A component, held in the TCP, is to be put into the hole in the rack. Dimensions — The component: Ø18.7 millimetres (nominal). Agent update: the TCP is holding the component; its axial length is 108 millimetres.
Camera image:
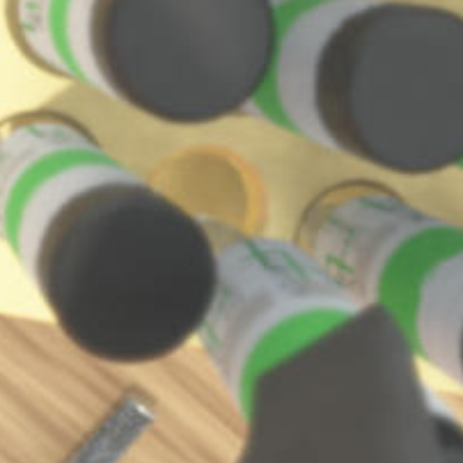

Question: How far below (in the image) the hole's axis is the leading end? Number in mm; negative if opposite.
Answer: 0.7

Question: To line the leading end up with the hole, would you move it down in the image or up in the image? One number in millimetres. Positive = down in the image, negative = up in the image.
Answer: -0.7

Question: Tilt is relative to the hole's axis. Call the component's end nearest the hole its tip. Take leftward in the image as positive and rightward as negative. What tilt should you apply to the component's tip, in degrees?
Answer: 2.6°

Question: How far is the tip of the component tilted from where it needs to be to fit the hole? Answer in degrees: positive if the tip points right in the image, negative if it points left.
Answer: +2.6°

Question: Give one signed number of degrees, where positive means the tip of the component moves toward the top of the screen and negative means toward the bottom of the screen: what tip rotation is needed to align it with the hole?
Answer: -5.8

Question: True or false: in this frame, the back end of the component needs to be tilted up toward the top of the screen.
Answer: True

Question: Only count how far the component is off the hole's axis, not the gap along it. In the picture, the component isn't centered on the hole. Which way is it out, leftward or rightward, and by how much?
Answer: Leftward, 0.8 mm

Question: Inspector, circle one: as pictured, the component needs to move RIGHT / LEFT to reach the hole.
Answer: Right
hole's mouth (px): [202, 213]
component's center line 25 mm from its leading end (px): [232, 266]
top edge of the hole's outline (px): [202, 153]
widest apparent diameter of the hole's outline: 121 px
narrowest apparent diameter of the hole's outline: 114 px
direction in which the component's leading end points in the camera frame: [-0.21, -0.31, 0.93]
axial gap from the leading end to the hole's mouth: 0.3 mm
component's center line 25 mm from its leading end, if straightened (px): [240, 249]
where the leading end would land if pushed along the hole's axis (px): [197, 218]
